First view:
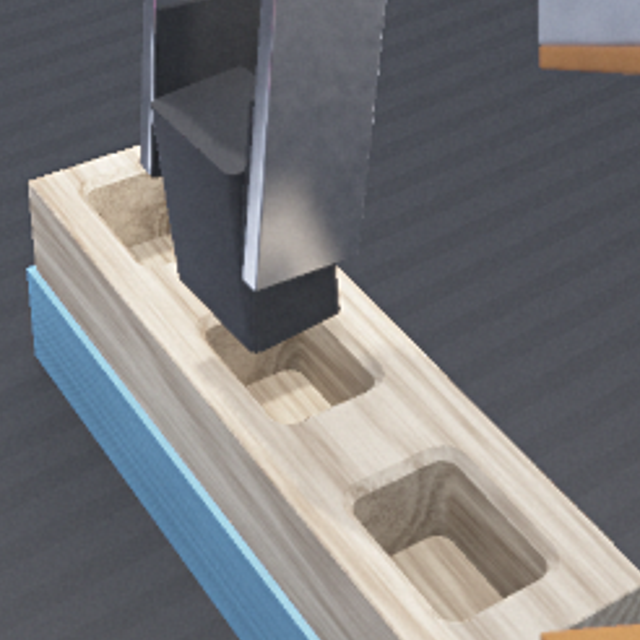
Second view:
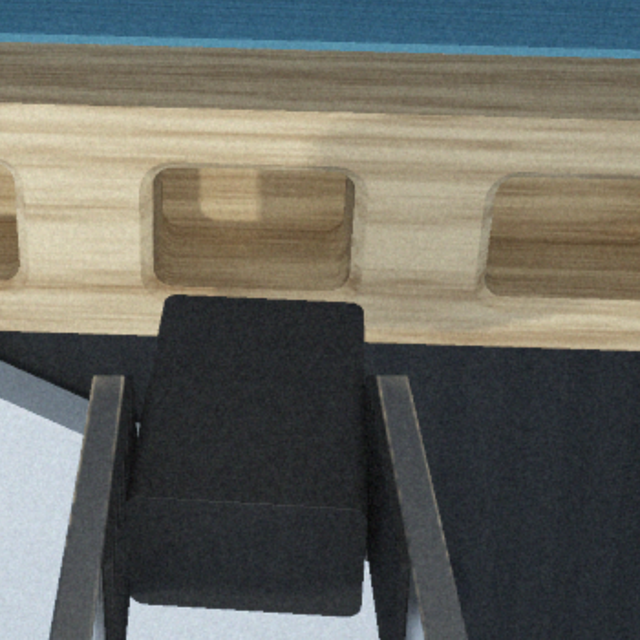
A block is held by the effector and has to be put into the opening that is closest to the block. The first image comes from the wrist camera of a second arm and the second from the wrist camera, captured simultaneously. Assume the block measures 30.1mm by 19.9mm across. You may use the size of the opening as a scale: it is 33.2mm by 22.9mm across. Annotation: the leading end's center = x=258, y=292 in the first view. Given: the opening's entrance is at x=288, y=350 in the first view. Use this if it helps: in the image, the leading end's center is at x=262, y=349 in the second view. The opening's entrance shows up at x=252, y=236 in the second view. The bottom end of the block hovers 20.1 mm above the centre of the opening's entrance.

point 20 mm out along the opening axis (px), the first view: x=288, y=272
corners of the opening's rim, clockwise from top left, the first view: x=198, y=324, x=295, y=286, x=381, y=377, x=281, y=422
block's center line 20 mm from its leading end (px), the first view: x=247, y=209
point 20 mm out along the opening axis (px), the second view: x=250, y=304
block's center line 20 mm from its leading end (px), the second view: x=254, y=443
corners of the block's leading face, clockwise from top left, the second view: x=163, y=293, x=364, y=302, x=358, y=403, x=167, y=393
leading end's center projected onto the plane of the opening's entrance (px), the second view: x=263, y=278
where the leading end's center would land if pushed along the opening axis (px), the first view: x=258, y=371
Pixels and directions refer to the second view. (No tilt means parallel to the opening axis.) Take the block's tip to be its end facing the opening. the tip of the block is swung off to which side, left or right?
right
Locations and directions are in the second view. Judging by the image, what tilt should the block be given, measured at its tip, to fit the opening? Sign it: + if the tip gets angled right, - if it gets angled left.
-3°
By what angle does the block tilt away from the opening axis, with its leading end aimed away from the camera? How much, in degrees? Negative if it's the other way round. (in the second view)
-5
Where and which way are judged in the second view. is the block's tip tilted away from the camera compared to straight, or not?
no
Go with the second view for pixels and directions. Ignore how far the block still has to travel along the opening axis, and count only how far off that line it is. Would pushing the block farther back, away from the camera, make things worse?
Yes
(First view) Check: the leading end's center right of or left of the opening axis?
left
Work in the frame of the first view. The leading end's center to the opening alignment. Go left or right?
right
